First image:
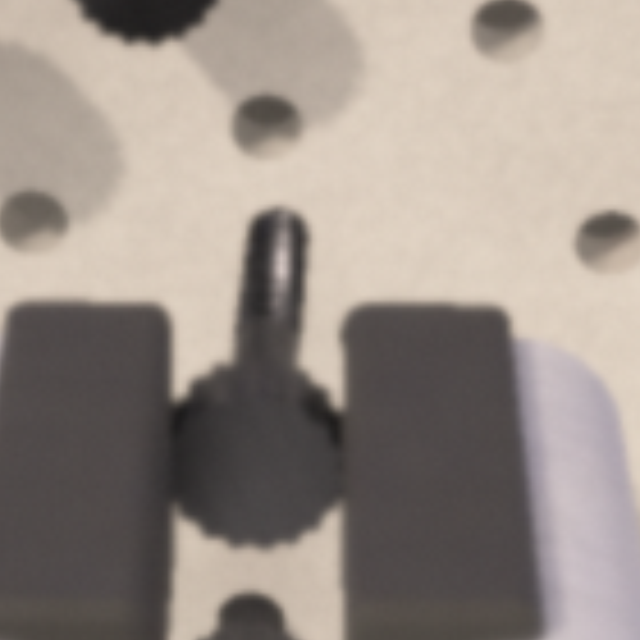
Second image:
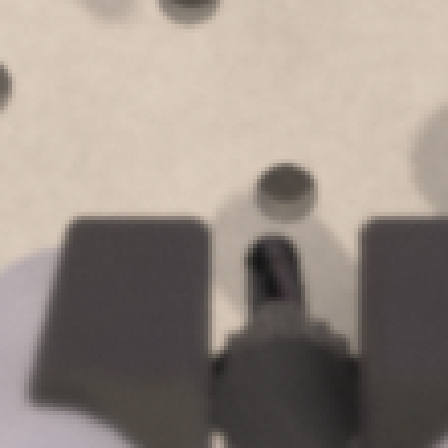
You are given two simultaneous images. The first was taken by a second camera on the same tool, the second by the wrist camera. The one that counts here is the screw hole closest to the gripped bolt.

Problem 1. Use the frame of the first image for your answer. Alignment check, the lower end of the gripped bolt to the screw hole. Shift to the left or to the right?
Left

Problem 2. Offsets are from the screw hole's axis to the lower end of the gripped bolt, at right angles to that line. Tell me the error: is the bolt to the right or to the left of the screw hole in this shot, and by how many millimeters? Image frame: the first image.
To the right, 0.7 millimeters

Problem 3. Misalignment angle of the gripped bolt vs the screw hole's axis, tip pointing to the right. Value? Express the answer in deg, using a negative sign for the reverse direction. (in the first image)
2

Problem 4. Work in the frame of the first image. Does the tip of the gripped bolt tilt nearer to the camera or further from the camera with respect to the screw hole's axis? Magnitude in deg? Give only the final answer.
0°
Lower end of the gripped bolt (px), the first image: (278, 233)
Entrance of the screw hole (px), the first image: (266, 127)
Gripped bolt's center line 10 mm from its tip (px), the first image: (264, 363)
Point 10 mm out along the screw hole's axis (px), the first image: (262, 238)
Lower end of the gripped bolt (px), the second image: (272, 258)
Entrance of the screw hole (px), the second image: (286, 193)
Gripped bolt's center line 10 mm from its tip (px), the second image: (280, 338)
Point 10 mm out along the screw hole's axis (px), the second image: (286, 262)
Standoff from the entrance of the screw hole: 9.5 mm
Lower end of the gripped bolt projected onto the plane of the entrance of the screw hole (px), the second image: (273, 193)
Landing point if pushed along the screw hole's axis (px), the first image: (281, 127)
